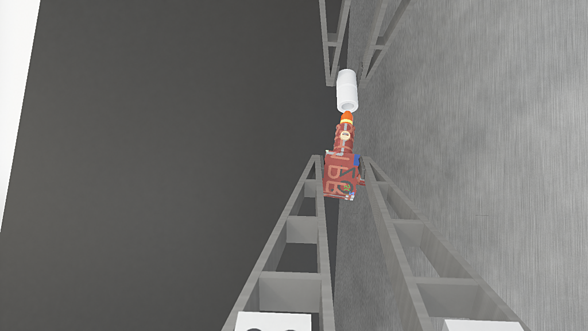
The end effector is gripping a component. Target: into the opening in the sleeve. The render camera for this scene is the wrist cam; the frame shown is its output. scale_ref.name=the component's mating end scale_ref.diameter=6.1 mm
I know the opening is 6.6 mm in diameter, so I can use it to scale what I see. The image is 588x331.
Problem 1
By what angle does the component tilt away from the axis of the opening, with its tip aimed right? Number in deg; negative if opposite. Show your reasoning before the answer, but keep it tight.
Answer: Tip at (347, 112)
30 mm back along its center line: (341, 165)
If it were straight, that would be at (350, 162)
The difference has a component of 9.7 px left
At about 2.12 px/mm, that's 9.7 / 2.12 = 4.6 mm
Its tail end leans asin(4.6 / 30) = 9° that way, so its tip points right
Answer: 9
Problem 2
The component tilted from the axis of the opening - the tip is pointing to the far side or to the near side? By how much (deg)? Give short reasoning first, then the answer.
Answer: Tip at (347, 112)
30 mm back along its center line: (341, 165)
If it were straight, that would be at (350, 162)
The difference has a component of 3.0 px to the far side
At about 1.07 px/mm, that's 3.0 / 1.07 = 2.8 mm
Its tail end leans asin(2.8 / 30) = 5° that way, so its tip points to the near side
Answer: Near side, 5°
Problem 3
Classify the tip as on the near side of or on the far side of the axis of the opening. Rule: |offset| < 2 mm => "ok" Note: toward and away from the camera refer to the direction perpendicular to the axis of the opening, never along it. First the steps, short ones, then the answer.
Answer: Tip at (347, 112), opening at (347, 107)
Gap along the axis ≈ 9.3 mm
Pushed straight in, it lands at (347, 98)
Its miss has a component of 9.1 px to the near side
Scale that way ≈ 1.21 px/mm
Offset = 9.1 / 1.21 = 7.5 mm
Answer: Near side
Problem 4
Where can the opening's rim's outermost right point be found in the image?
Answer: (353, 106)
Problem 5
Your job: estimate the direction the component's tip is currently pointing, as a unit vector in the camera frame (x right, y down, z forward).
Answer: [0.16, -0.90, 0.40]
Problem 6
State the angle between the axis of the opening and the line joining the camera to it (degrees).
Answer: 51°
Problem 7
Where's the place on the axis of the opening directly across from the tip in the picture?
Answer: (348, 121)
